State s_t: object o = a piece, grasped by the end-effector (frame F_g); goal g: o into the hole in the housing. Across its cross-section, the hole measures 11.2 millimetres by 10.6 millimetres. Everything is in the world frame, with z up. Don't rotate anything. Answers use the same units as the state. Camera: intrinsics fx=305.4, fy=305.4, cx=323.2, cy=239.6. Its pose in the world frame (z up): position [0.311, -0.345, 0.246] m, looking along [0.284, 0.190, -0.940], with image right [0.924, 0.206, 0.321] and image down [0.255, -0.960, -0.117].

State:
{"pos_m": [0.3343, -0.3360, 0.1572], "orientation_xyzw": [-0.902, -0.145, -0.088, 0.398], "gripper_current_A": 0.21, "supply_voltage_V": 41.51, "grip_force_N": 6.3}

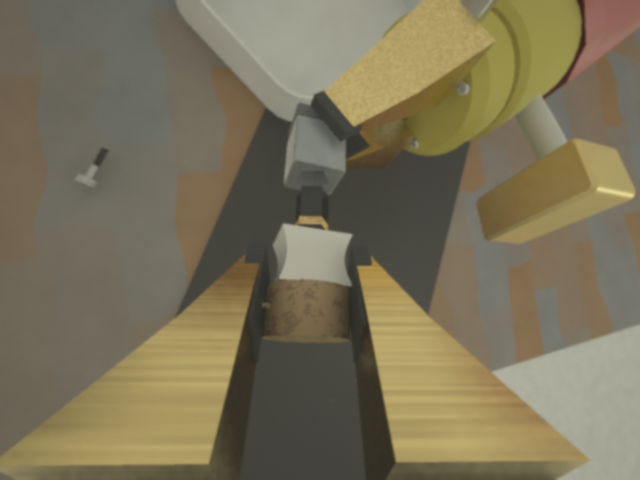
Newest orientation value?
[-0.902, -0.145, -0.088, 0.398]

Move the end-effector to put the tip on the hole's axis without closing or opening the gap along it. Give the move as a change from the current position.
[0.0000, 0.0000, 0.0001]
